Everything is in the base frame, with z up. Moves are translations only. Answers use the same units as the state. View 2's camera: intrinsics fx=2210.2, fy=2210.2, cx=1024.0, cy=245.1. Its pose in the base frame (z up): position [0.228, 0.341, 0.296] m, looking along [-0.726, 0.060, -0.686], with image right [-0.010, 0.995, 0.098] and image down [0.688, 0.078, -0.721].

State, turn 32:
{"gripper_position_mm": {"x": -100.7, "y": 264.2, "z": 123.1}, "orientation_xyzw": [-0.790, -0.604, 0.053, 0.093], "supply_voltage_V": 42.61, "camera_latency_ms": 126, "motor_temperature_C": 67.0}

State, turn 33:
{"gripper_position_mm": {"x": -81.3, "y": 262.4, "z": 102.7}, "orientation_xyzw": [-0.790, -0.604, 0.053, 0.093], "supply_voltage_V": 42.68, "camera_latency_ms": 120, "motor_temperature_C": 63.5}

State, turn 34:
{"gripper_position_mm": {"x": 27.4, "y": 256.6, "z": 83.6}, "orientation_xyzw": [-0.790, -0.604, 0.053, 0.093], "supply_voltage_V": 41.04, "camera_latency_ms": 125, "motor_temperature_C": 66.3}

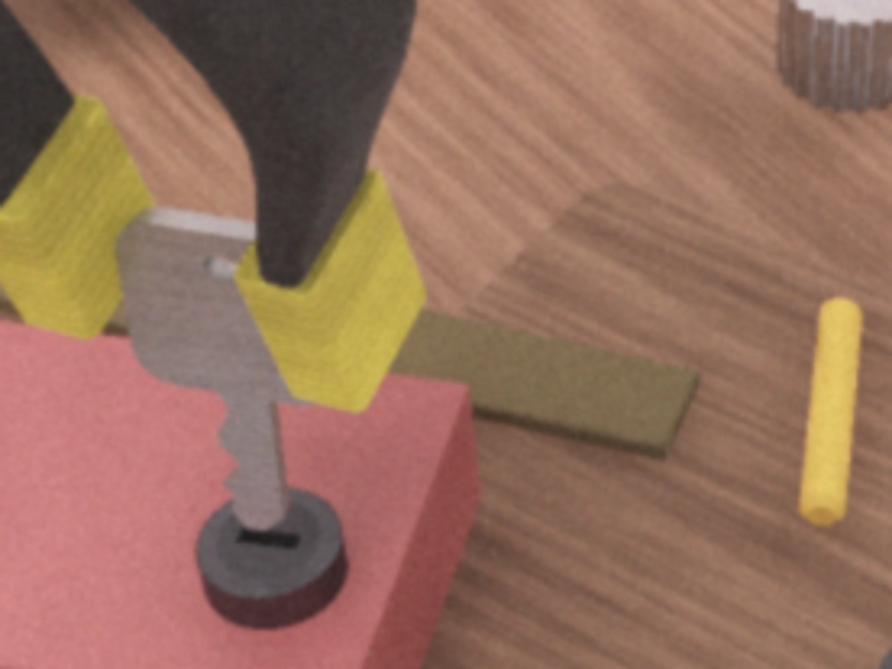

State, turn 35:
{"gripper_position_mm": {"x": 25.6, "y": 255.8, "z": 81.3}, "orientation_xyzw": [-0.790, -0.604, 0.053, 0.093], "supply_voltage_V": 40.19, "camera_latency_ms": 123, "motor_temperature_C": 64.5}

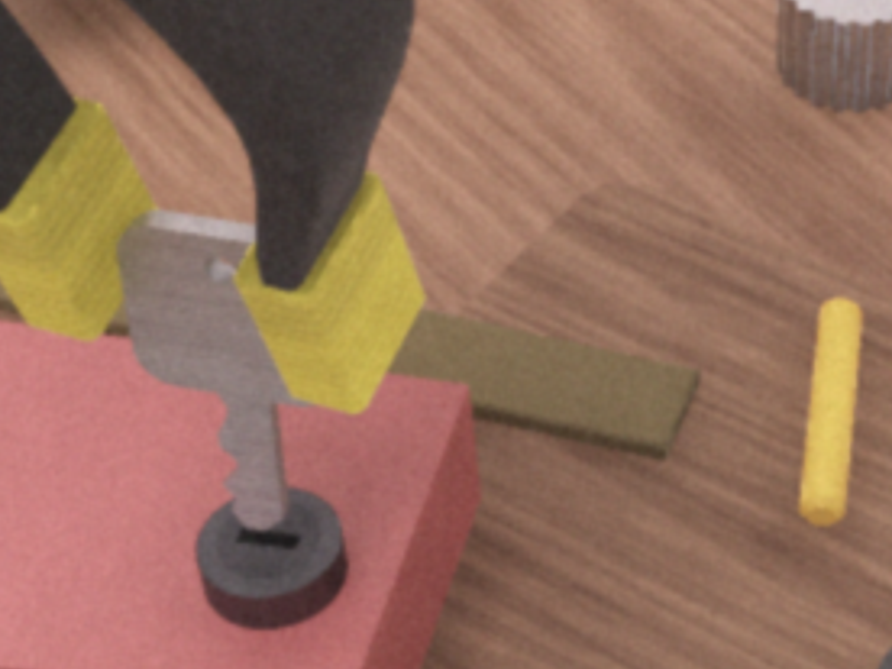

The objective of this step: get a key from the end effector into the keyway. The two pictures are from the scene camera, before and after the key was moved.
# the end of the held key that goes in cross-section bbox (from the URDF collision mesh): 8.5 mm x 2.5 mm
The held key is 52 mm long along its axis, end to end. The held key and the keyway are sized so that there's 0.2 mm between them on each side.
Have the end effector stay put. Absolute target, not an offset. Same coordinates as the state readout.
{"x": 25.6, "y": 255.8, "z": 81.3}
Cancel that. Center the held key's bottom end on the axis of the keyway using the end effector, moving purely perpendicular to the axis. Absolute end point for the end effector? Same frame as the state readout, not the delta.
{"x": 24.0, "y": 256.0, "z": 81.3}
